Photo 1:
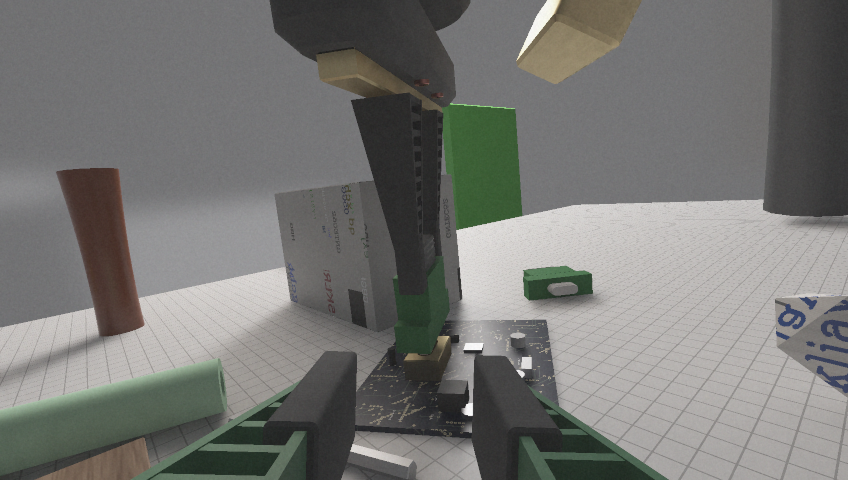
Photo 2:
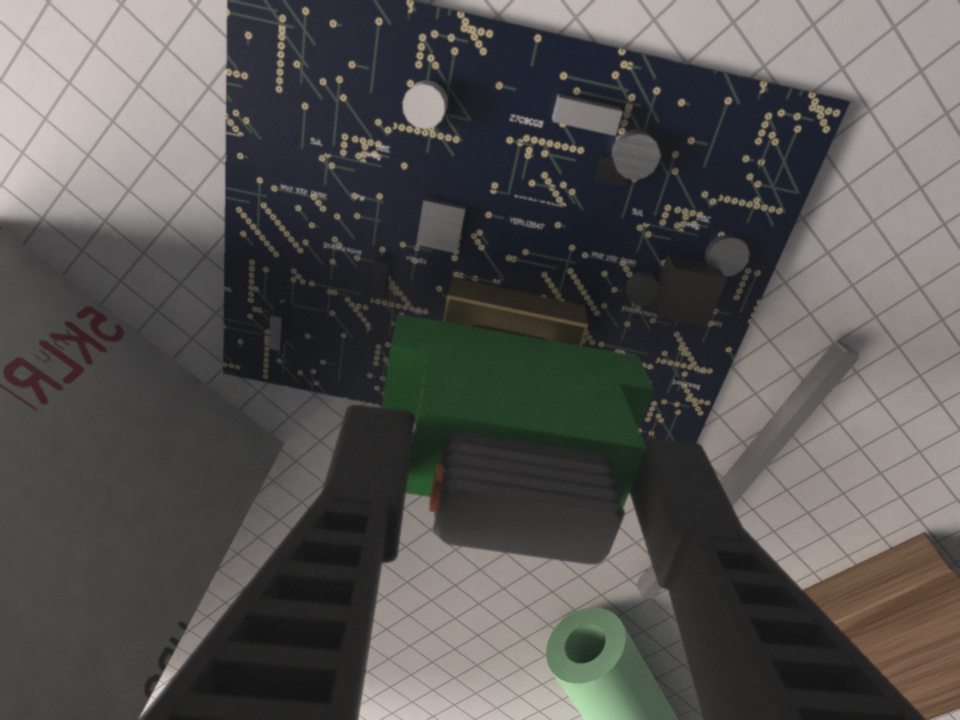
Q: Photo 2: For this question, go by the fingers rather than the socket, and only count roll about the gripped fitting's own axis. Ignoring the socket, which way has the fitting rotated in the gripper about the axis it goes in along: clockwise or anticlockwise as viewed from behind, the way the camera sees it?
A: clockwise
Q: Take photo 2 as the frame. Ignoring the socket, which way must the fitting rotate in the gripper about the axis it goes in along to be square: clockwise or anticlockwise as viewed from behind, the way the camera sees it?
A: anticlockwise
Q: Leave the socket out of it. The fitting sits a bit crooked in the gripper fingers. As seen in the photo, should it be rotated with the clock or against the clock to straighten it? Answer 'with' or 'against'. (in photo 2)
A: against
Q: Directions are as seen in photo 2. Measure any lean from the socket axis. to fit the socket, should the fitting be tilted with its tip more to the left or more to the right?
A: right
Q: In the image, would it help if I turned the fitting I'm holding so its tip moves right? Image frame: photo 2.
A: Yes
